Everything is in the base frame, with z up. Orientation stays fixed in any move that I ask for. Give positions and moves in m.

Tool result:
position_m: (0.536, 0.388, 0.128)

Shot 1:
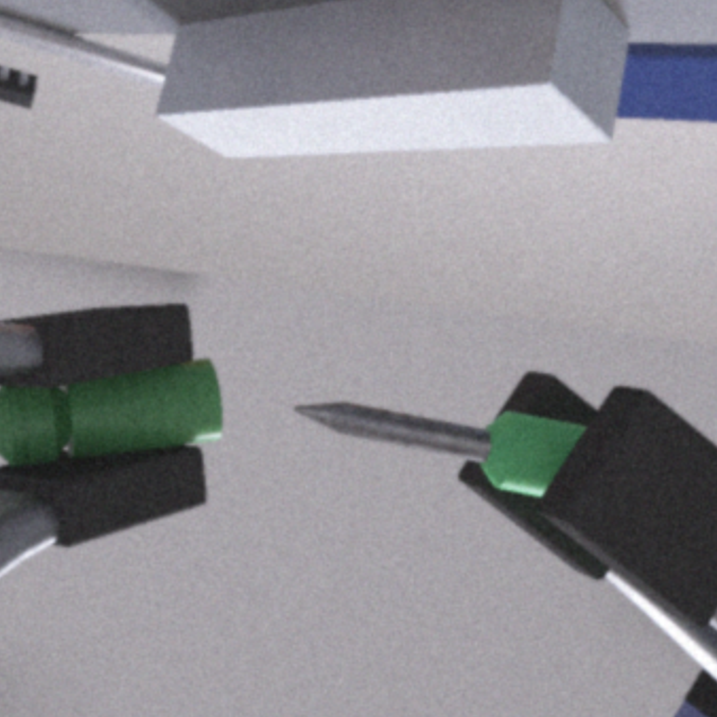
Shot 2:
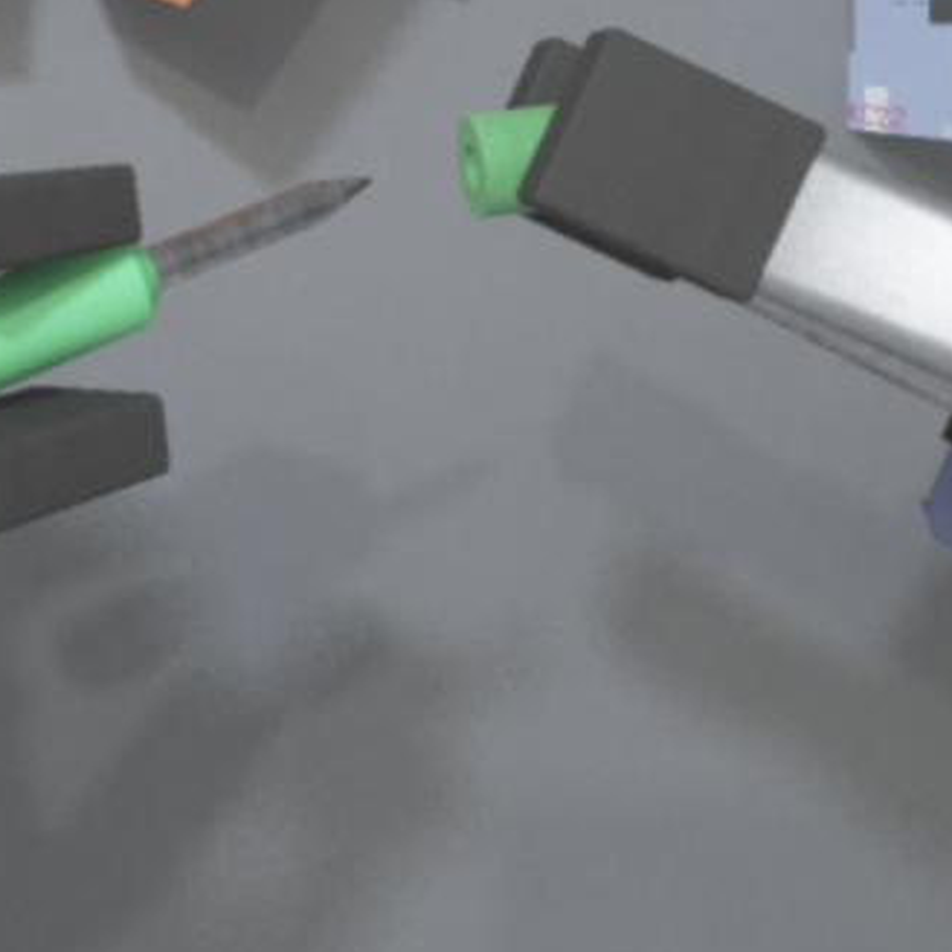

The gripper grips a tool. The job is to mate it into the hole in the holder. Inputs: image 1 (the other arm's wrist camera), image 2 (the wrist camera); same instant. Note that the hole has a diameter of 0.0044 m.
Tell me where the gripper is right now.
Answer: (0.536, 0.388, 0.128)
